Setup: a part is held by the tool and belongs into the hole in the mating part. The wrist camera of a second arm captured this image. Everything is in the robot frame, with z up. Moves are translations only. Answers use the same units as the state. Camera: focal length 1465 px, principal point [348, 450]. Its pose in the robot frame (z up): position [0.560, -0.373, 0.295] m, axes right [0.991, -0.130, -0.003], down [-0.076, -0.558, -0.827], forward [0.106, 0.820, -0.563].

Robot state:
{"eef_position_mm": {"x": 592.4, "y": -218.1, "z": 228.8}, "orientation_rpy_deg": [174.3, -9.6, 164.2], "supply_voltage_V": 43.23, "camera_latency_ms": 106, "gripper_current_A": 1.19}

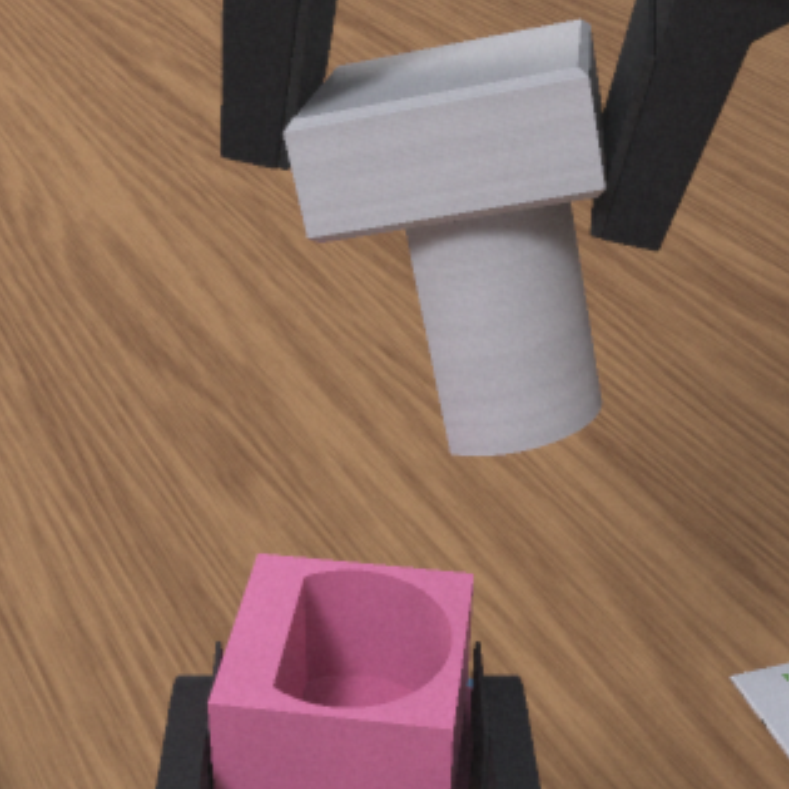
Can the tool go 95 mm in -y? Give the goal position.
{"x": 592.4, "y": -313.1, "z": 228.8}

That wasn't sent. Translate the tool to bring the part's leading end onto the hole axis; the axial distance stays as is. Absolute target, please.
{"x": 569.0, "y": -243.8, "z": 229.0}
